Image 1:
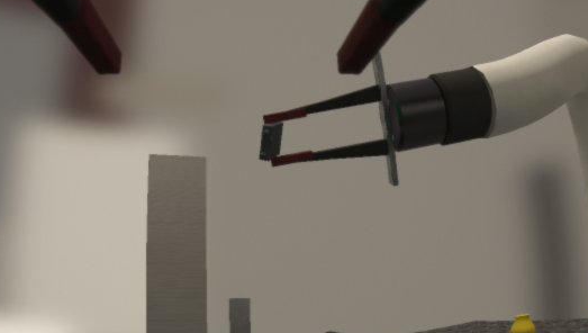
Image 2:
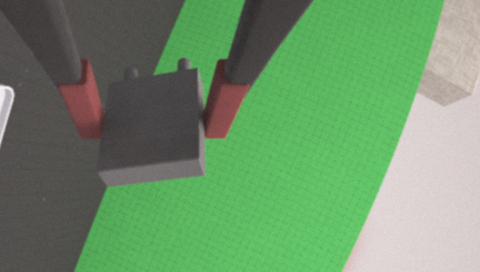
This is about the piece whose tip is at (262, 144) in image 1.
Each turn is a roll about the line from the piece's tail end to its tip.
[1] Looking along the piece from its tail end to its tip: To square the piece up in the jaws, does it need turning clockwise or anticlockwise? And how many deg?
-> Clockwise, 16 degrees

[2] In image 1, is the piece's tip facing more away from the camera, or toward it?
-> Toward

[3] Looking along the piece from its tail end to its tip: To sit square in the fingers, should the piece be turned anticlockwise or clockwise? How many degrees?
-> Clockwise, 16 degrees

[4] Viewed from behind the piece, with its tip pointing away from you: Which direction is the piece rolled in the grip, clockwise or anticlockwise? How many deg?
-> Anticlockwise, 16 degrees

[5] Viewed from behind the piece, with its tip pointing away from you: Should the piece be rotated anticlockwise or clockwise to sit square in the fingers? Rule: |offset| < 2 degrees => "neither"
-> Clockwise
